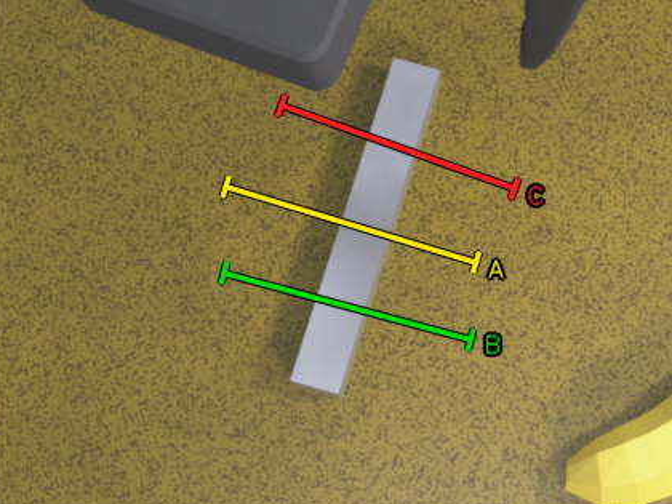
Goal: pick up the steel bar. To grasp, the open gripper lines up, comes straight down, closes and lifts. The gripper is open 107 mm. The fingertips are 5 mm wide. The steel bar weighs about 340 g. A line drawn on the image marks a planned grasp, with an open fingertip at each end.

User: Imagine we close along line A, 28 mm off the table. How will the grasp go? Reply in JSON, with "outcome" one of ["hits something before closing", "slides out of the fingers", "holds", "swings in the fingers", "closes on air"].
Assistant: {"outcome": "closes on air"}
